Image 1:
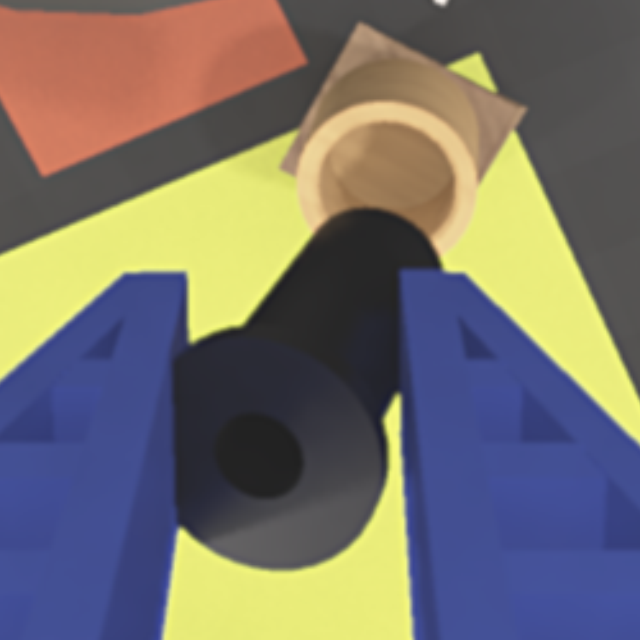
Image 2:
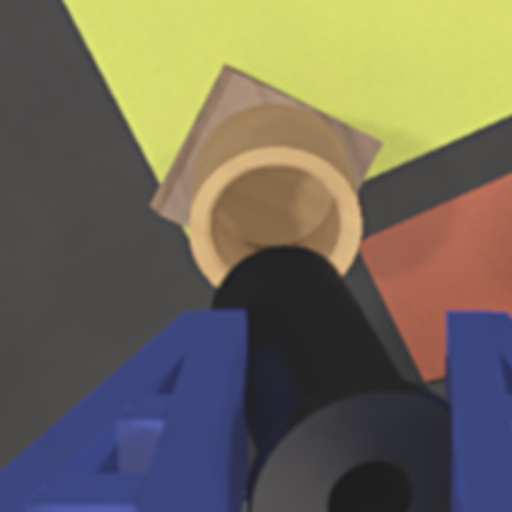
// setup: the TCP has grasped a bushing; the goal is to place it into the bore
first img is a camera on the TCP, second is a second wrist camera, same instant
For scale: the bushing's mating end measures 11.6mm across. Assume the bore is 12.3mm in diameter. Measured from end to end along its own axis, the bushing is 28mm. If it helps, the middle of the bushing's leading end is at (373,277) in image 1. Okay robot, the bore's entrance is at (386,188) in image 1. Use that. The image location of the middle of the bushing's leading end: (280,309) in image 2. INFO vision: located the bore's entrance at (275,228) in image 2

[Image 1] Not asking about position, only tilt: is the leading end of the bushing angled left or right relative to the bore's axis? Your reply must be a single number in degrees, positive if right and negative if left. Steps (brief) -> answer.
Leading end at (373,277)
20 mm back along its center line: (297,395)
If it were straight, that would be at (350,405)
The difference has a component of 53.9 px left
At about 15.18 px/mm, that's 53.9 / 15.18 = 3.6 mm
Its rear end leans asin(3.6 / 20) = 10° that way, so its leading end points right
=> 10

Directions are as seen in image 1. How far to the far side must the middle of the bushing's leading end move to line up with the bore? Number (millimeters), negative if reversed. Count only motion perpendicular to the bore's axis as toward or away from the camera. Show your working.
Image 1: leading end at (373,277), bore at (386,188)
Image 2: leading end at (280,309), bore at (275,228)
Let g be the gap along the axis, d the offset away from image 1's camera, and s the offset to the right in image 1
s ≈ 0.2 mm
In image 1 it looks 6.9 mm out along the axis: 0.37 g + 0.93 d = 6.9
In image 2 it looks 6.7 mm out along the axis: 0.38 g - 0.9 d - 0.19 s = 6.7
Solving: g = 18.2 mm, d = 0.2 mm
=> -0.2
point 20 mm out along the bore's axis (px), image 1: (369,284)
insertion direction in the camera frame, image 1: [0.10, -0.25, 0.96]
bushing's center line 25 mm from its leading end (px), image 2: (357,473)
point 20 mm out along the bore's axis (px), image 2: (282,323)
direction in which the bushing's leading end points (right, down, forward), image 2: [-0.27, -0.28, 0.92]
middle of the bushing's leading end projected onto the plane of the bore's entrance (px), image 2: (274,225)
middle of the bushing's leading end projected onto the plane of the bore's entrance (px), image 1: (388,191)

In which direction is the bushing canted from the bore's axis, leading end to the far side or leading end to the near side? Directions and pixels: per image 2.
near side

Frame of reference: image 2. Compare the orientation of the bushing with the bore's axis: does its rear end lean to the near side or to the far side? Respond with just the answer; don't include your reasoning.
far side

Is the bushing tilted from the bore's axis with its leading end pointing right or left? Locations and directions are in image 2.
left

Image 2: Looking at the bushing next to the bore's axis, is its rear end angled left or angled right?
right
